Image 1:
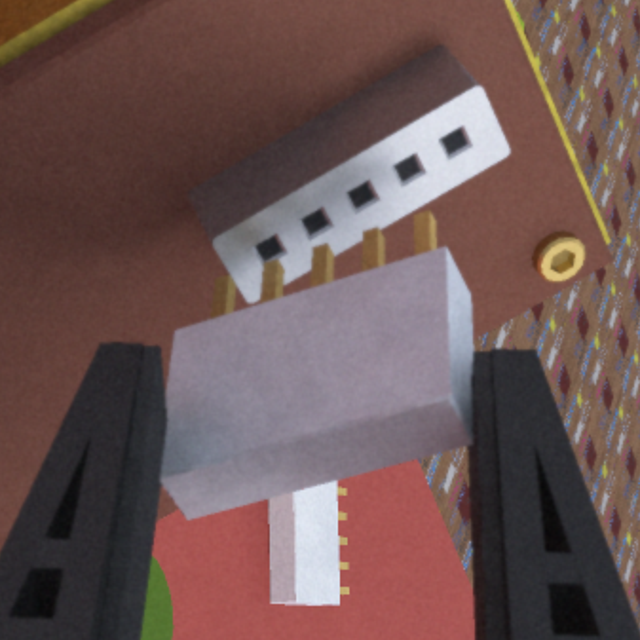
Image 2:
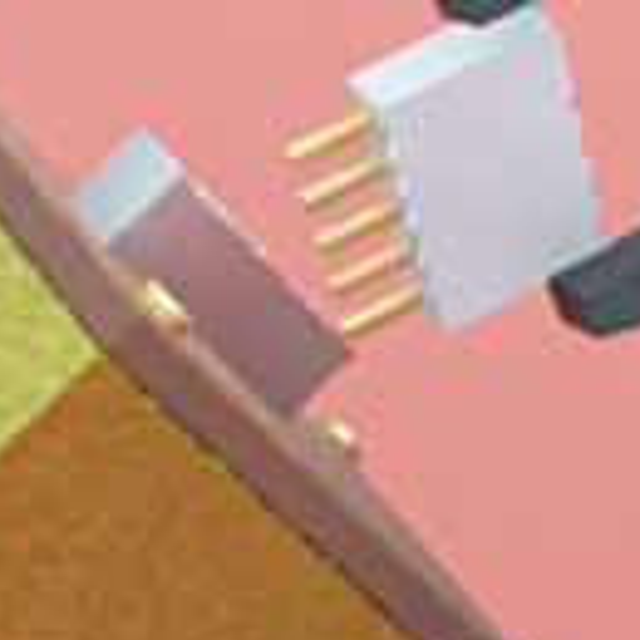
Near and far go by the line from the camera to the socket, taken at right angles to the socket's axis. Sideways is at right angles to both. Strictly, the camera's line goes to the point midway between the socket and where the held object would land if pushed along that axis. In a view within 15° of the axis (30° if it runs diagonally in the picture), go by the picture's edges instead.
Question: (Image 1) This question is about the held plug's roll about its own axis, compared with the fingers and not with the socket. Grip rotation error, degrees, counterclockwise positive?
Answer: +23°

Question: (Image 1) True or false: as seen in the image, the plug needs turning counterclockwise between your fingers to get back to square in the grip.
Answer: False

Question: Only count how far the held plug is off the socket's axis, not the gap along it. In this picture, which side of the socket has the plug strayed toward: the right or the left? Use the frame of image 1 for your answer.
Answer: It has strayed toward the left.

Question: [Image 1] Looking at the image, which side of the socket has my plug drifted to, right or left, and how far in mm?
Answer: Left, 6 mm

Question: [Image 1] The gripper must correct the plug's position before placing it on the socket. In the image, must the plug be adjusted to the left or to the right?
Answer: To the right

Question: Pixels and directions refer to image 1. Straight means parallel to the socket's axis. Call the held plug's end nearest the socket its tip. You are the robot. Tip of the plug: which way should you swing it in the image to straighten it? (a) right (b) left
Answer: b
